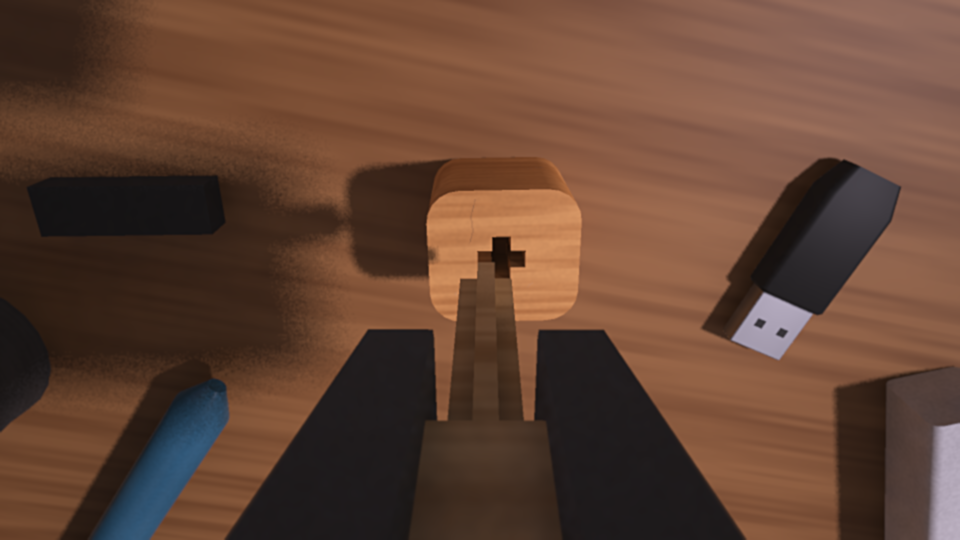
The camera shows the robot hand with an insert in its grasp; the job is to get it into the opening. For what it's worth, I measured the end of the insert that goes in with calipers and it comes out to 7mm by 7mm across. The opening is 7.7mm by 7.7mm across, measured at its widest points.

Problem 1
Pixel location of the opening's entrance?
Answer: (501, 259)
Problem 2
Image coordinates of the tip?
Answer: (485, 286)
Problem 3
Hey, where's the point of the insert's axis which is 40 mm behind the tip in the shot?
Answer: (485, 505)
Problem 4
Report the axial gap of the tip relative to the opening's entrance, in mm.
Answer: 14.4 mm
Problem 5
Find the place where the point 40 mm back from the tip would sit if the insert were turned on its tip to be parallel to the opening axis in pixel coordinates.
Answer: (499, 498)
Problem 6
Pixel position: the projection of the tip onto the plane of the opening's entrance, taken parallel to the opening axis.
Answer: (483, 248)
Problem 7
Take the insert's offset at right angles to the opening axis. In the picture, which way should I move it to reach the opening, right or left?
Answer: right
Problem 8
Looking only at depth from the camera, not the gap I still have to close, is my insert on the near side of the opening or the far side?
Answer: It's on the near side.
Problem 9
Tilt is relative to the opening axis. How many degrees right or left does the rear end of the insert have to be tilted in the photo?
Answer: 2° right.
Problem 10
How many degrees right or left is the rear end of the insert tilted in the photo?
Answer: 2° left.
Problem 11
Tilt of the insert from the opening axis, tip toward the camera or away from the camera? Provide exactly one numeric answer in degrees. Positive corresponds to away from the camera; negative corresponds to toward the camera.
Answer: -1
